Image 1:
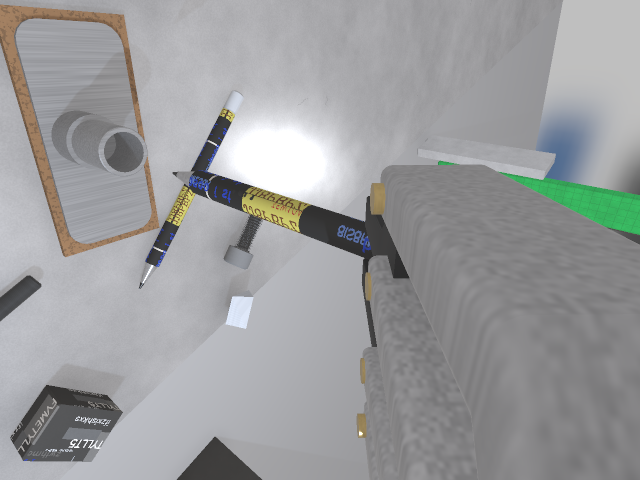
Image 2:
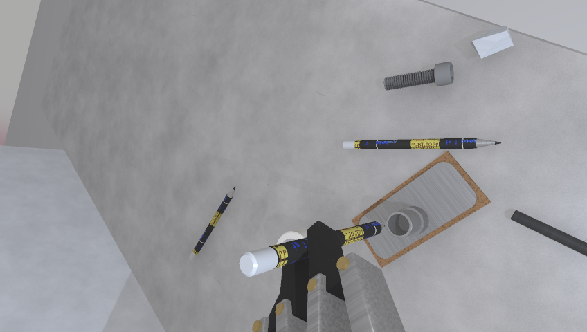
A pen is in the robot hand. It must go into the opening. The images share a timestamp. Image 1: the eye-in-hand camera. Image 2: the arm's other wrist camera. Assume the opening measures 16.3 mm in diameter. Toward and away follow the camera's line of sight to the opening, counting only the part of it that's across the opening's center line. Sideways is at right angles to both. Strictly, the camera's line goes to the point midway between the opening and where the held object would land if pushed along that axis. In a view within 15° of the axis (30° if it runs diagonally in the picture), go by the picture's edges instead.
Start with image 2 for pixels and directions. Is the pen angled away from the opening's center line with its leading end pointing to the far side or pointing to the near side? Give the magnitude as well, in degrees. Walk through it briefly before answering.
If it were straight, the pen would be seen about 22° from end-on
It's seen about 22° from end-on
Its rear end leans 22 - 22 = 0°
So: 0°
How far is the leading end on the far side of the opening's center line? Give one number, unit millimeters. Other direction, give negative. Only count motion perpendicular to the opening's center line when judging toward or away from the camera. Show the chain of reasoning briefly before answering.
Image 2: leading end at [384, 225], opening at [398, 224]
Image 1: leading end at [173, 173], opening at [124, 152]
Let g be the gap along the axis, d the offset away from image 2's camera, and s the offset downward in image 2
s ≈ -2.3 mm
In image 2 it looks 8.9 mm out along the axis: 0.33 g + 0.94 d + 0.01 s = 8.9
In image 1 it looks 17.1 mm out along the axis: 0.46 g - 0.18 d - 0.87 s = 17.1
Solving: g = 32.1 mm, d = -1.8 mm
So: -1.8
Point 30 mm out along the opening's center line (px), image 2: [384, 229]
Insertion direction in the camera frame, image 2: [0.59, 0.06, 0.81]
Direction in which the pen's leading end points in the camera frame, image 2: [0.59, 0.06, 0.81]
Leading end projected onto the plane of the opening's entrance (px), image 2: [399, 221]
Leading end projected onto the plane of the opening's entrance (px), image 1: [129, 157]
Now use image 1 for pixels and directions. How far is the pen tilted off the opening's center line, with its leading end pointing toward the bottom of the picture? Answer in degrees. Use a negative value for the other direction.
0
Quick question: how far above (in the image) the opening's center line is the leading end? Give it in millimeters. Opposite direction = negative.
-1.4
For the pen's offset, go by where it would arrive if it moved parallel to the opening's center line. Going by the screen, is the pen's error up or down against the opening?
The error is down on the screen.
